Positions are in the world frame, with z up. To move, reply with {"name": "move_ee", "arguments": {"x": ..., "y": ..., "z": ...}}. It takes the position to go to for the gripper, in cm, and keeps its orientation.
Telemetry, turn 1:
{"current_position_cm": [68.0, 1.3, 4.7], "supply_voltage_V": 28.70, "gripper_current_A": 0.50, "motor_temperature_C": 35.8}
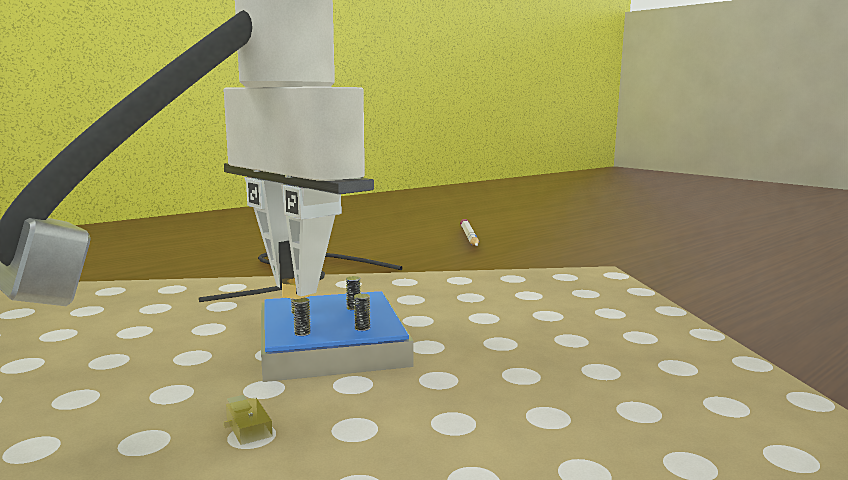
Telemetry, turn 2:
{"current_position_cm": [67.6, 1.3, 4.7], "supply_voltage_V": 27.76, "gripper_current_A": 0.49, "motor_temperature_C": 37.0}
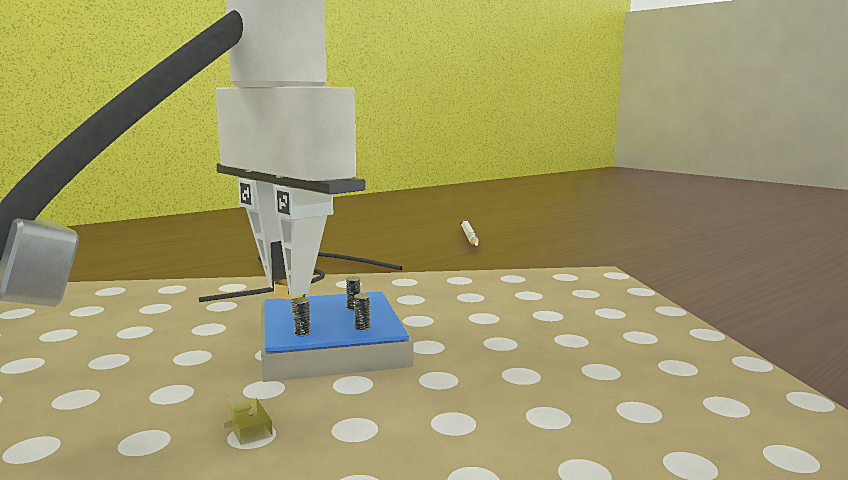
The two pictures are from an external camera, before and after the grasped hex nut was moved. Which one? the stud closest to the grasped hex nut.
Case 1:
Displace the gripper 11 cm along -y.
{"name": "move_ee", "arguments": {"x": 67.6, "y": -9.7, "z": 4.7}}
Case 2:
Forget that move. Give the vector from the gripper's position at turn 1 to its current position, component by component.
[-0.4, 0.0, 0.0]
